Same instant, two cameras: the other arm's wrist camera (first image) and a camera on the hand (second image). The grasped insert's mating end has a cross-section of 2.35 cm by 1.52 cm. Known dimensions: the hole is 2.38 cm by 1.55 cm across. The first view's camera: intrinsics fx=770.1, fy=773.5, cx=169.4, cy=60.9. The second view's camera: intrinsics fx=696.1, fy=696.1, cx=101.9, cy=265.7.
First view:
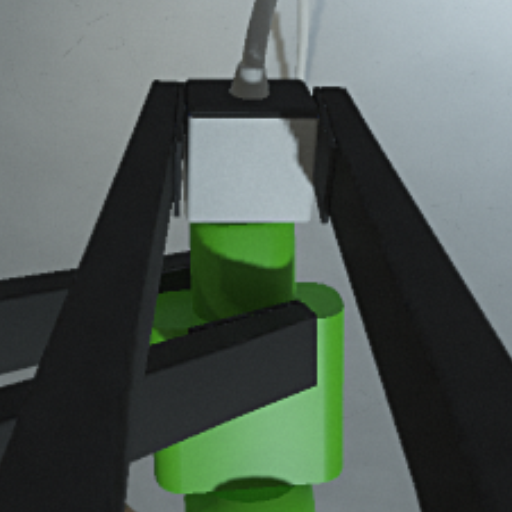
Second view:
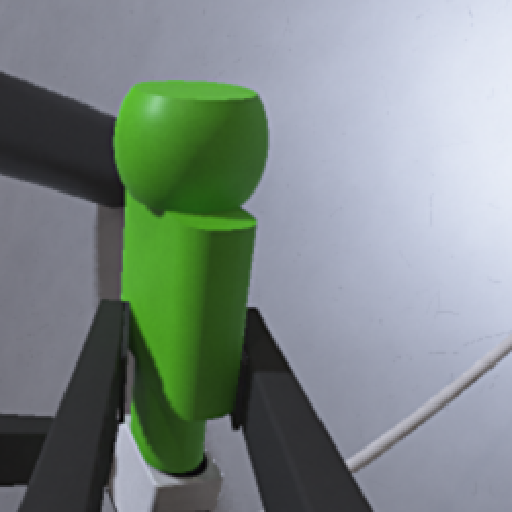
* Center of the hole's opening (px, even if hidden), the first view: (243, 201)
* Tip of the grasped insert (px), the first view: (241, 210)
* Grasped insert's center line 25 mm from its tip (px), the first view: (244, 313)
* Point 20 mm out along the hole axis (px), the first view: (239, 279)
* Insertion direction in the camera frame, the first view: [0.02, -0.95, -0.32]
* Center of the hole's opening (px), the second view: (170, 445)
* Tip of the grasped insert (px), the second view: (165, 443)
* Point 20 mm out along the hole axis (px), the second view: (186, 378)
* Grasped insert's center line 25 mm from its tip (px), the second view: (172, 356)
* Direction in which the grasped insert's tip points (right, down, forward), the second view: [-0.03, 0.92, 0.39]
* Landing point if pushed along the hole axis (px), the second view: (164, 447)
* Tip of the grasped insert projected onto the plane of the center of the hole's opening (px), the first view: (241, 205)
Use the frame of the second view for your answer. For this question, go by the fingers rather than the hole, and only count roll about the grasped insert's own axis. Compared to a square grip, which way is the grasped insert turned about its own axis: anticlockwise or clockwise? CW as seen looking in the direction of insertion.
Anticlockwise
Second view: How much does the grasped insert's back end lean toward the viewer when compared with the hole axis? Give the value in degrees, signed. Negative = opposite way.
0
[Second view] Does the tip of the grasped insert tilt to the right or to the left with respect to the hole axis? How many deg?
7° right
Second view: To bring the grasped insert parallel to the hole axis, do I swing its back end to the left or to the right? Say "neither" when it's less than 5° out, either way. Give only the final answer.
Right
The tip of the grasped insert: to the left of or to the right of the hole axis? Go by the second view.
Left
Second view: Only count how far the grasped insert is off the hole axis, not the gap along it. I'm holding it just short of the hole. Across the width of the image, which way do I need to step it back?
To the right.
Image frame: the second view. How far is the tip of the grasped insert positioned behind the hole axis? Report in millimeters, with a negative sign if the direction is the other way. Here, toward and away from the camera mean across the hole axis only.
-1.6
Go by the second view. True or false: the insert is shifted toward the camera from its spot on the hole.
True
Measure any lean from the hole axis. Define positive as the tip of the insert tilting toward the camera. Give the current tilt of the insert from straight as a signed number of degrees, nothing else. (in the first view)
-5
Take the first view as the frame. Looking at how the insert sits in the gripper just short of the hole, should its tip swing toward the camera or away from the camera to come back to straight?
Its tip should swing 5° toward the camera.
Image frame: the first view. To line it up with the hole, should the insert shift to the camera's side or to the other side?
the other side
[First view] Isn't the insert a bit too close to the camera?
Yes
